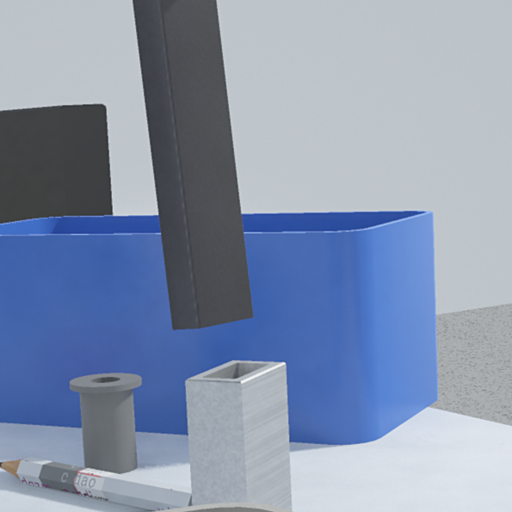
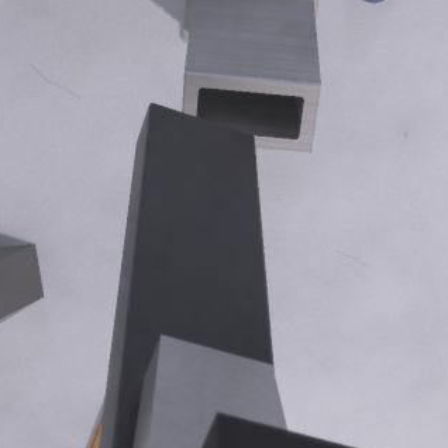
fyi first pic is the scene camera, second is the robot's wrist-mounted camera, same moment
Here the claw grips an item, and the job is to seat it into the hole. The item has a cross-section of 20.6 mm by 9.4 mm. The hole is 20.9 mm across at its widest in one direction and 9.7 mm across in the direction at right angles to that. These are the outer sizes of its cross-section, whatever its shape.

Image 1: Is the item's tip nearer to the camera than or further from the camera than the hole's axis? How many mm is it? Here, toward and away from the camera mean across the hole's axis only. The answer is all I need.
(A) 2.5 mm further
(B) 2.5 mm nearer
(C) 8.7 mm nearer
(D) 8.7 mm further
C

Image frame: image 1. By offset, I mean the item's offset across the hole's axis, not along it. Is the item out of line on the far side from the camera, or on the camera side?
On the camera side, 8.7 mm.

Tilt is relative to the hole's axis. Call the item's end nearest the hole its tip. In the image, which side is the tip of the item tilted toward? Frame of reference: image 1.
Right

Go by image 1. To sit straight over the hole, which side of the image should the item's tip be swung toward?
Left

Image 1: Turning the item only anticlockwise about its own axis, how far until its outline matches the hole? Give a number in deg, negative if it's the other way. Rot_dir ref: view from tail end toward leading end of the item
+14.9

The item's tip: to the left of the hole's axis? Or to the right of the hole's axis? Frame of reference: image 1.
left

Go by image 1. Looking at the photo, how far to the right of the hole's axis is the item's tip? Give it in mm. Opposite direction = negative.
-5.2

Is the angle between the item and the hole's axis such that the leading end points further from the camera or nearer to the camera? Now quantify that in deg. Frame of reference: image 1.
nearer, 4.1°
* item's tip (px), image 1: [213, 323]
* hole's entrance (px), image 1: [236, 370]
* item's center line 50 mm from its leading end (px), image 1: [189, 120]
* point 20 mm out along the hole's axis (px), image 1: [232, 292]
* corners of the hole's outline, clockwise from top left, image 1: [200, 377], [237, 362], [271, 363], [235, 379]
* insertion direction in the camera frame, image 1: [0.05, 0.99, 0.15]
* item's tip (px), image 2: [195, 141]
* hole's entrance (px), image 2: [249, 114]
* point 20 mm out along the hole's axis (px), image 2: [248, 166]
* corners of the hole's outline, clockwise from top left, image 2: [198, 87], [304, 96], [298, 139], [195, 130]
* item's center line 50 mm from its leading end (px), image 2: [192, 283]
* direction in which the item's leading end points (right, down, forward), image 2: [-0.06, -0.54, 0.84]
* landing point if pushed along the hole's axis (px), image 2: [198, 106]
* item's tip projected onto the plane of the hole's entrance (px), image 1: [216, 377]
